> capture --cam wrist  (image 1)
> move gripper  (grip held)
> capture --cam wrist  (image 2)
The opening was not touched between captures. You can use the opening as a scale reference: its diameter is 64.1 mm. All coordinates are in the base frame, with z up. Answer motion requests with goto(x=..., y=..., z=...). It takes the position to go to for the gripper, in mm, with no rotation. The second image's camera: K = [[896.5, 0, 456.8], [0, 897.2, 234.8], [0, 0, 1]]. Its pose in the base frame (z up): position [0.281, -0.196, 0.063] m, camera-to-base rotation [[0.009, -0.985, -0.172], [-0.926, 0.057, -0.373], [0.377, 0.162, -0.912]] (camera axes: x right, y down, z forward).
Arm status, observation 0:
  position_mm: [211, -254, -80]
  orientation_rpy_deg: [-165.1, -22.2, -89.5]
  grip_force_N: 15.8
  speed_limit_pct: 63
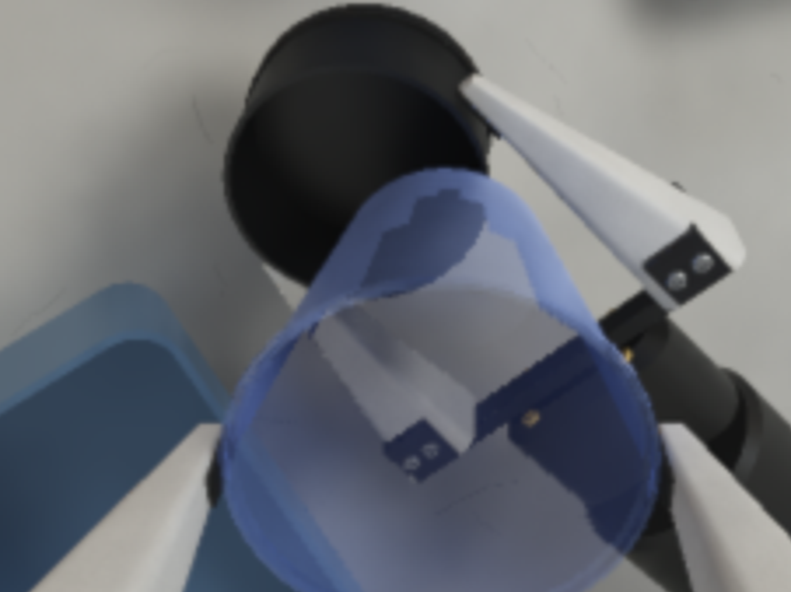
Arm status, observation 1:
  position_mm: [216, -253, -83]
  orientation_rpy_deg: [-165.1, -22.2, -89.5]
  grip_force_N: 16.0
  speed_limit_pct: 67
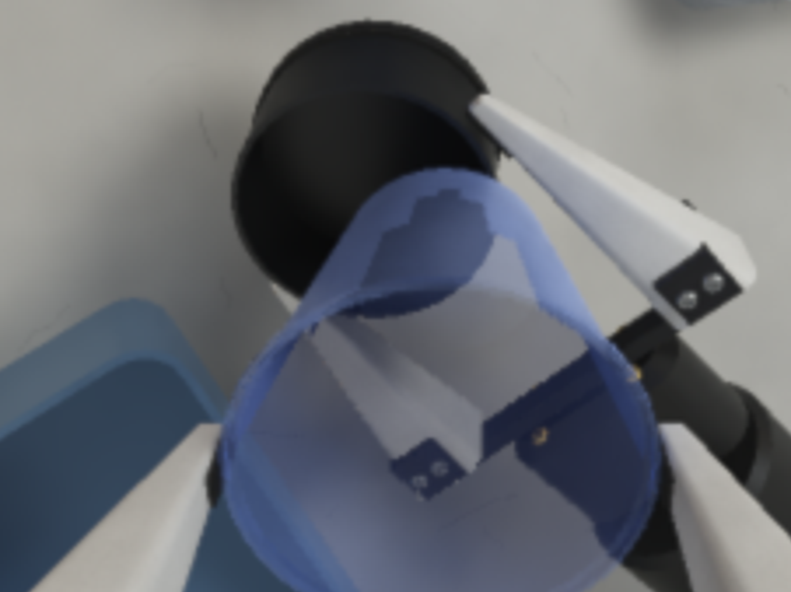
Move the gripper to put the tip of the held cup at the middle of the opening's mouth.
goto(x=230, y=-234, z=-89)
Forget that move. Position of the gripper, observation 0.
[211, -254, -80]
